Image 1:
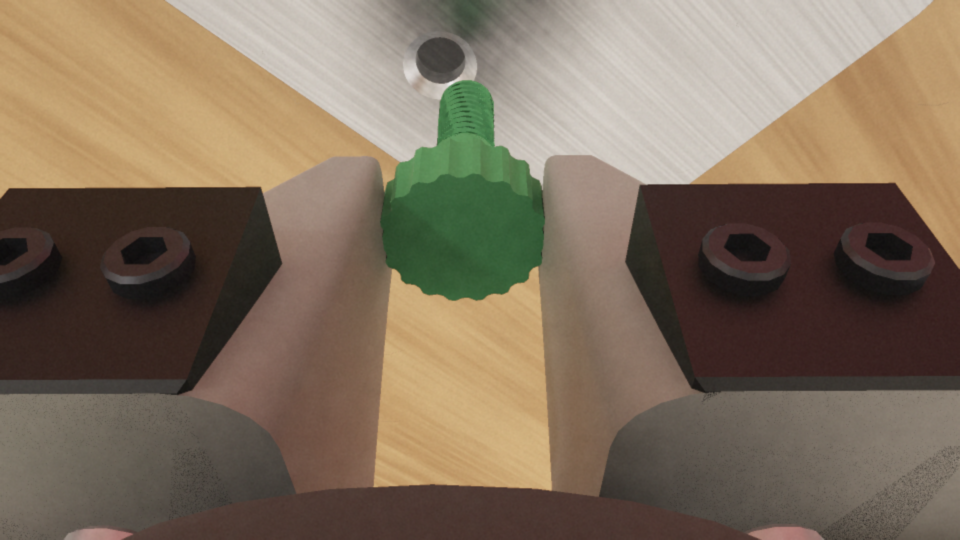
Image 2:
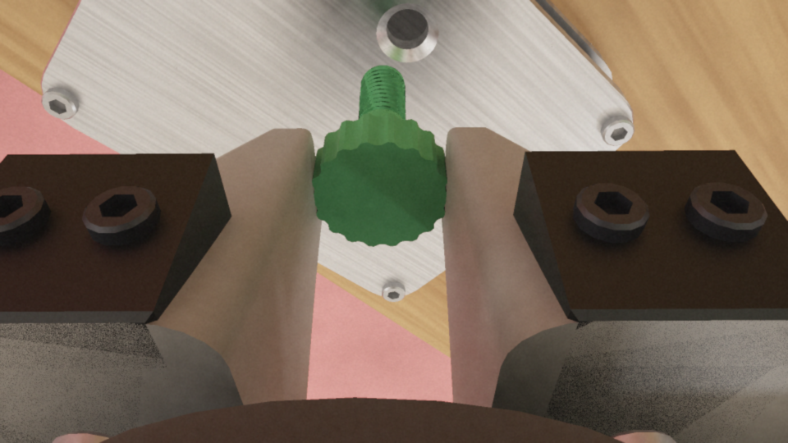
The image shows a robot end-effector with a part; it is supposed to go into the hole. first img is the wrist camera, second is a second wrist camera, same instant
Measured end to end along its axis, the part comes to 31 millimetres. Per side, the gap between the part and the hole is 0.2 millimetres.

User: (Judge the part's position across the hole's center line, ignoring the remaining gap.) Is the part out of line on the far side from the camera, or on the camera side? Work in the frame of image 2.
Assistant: On the far side from the camera, 2 mm.
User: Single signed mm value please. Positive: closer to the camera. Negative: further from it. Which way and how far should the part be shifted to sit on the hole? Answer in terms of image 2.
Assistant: 2
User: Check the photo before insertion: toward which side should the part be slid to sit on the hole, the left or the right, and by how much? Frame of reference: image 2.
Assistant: The right, 5 mm
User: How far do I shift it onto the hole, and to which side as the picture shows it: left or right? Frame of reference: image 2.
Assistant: 5 mm to the right
